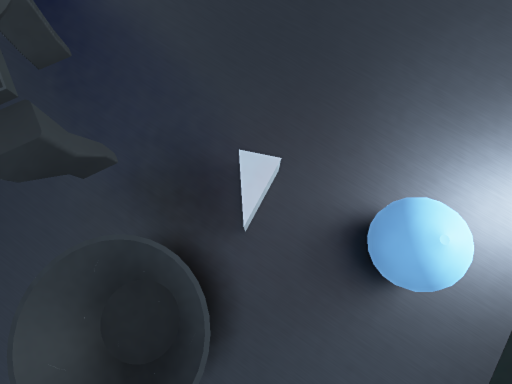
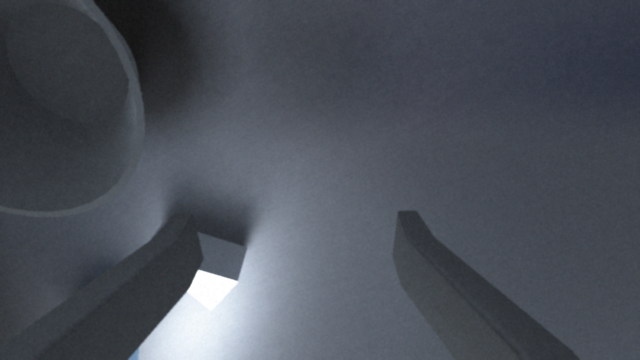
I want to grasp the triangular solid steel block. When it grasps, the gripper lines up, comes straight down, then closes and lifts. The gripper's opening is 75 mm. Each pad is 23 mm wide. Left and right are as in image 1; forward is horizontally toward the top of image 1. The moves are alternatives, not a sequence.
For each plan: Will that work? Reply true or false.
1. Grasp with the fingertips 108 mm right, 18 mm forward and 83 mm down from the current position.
false
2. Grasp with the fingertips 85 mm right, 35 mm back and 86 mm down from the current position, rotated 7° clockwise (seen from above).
true
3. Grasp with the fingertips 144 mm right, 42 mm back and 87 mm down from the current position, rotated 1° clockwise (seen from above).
false
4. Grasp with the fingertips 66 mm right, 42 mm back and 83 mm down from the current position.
false
